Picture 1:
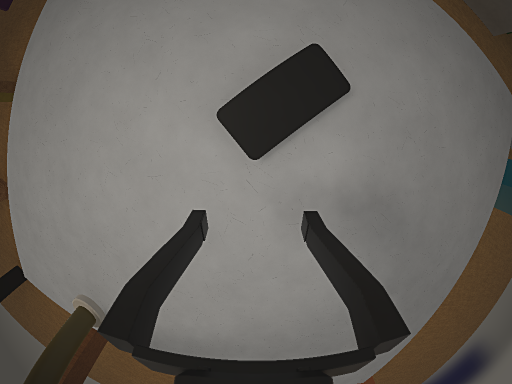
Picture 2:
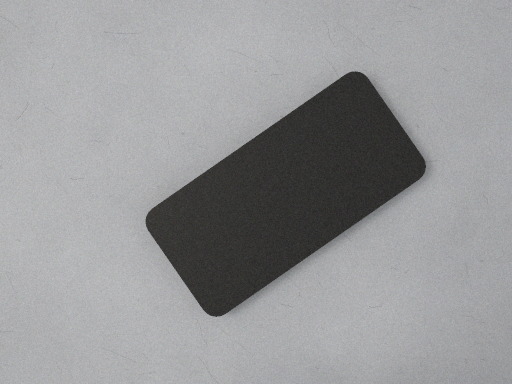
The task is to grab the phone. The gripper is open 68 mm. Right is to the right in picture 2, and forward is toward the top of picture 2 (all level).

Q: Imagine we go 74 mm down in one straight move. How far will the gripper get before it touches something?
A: All the way
